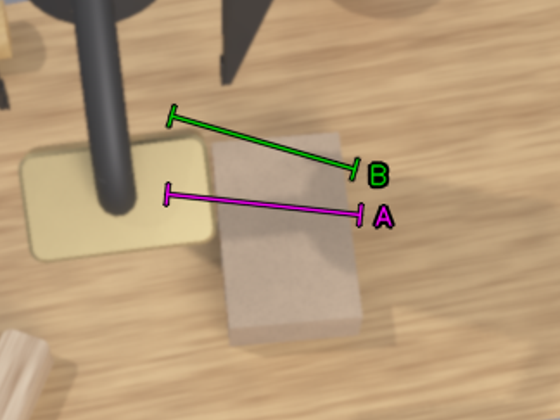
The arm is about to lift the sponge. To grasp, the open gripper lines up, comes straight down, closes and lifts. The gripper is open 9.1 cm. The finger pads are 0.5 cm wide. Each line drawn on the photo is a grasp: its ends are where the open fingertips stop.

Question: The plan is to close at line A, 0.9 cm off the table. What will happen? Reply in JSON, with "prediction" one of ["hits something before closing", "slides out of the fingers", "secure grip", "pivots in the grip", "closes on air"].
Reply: {"prediction": "secure grip"}
